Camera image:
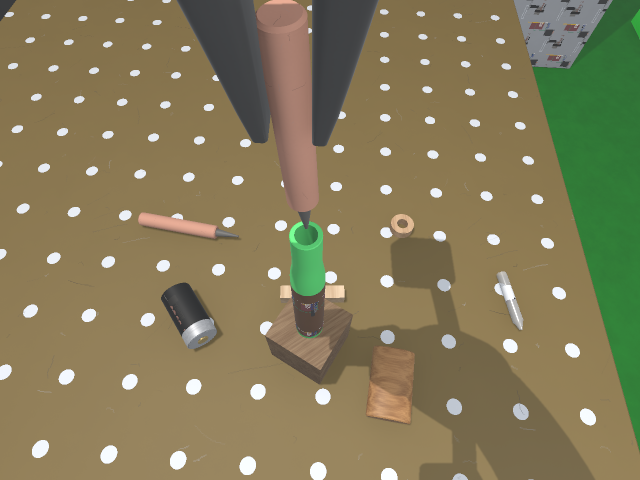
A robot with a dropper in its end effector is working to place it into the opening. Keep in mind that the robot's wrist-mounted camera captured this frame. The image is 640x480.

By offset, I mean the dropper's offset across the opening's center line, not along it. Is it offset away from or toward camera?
Away
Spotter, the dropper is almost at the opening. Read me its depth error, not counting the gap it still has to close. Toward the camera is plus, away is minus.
-2.0 mm
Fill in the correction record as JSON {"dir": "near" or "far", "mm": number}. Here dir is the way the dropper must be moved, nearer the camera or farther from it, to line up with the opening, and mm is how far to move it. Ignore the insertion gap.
{"dir": "near", "mm": 2.0}
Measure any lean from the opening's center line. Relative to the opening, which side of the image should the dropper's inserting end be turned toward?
Left
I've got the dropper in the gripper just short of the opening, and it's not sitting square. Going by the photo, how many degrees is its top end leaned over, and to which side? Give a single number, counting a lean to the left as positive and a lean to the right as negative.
3°
